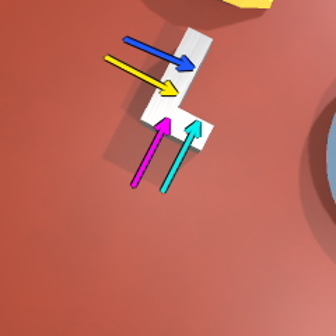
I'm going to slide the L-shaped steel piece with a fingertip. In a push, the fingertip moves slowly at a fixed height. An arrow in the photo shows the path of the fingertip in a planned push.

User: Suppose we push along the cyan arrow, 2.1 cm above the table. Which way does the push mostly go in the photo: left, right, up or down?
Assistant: up

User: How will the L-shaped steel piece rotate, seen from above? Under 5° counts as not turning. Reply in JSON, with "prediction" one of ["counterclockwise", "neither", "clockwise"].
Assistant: {"prediction": "counterclockwise"}
